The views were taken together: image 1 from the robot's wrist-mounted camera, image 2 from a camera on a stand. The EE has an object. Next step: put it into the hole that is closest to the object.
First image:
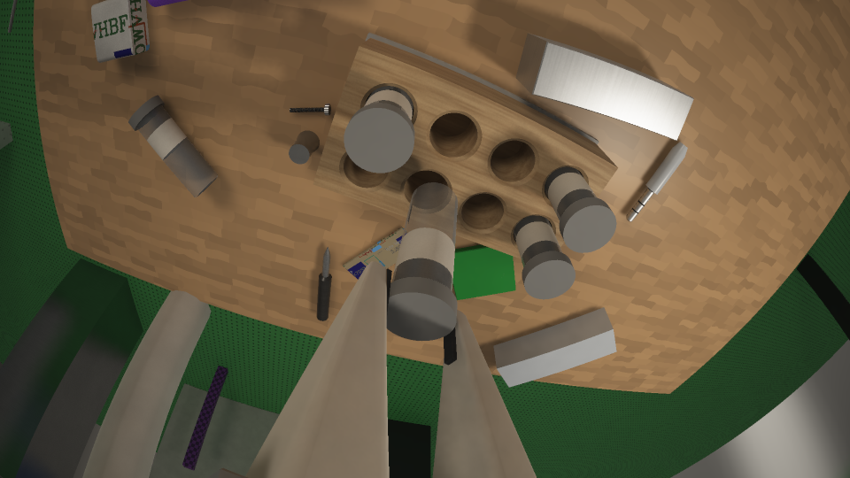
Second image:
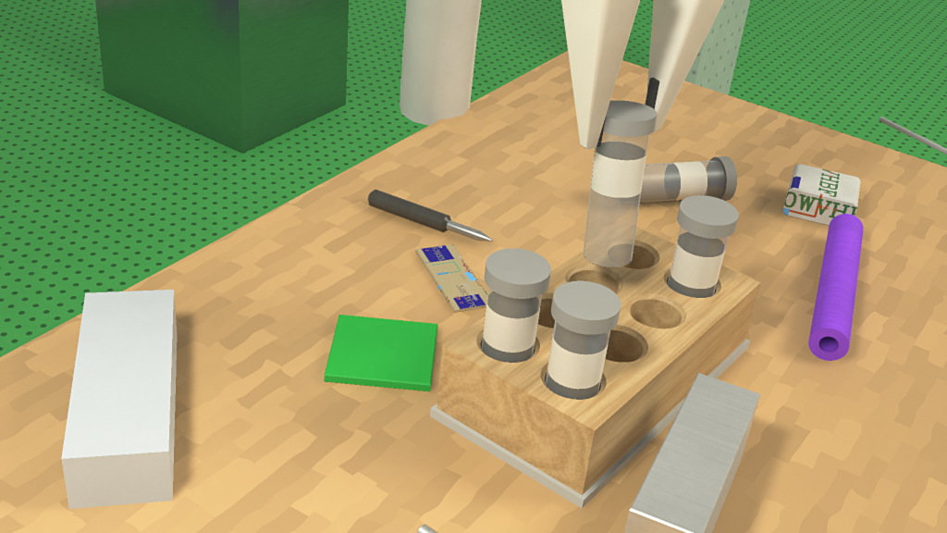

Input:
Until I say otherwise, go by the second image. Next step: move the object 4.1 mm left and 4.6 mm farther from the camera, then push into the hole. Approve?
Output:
Not yet. Swing the object's rear end 3 degrees right and 6 degrees closer to the camera, pivoting on its leading end. Then make that move, and guide it straight in.
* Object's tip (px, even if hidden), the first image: (434, 201)
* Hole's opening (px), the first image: (426, 192)
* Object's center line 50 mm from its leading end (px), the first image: (424, 271)
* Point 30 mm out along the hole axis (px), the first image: (425, 222)
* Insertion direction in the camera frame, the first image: [0.01, -0.60, 0.80]
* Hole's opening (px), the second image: (594, 280)
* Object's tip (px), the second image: (607, 257)
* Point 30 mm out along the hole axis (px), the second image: (603, 228)
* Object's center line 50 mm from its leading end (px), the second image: (619, 160)
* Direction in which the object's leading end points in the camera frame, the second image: [-0.06, 0.89, 0.45]
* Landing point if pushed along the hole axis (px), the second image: (601, 287)
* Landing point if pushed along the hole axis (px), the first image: (434, 185)

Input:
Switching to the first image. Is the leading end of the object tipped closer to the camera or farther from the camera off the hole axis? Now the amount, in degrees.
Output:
Closer, 3 degrees

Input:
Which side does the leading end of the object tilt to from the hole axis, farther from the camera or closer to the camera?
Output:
Closer
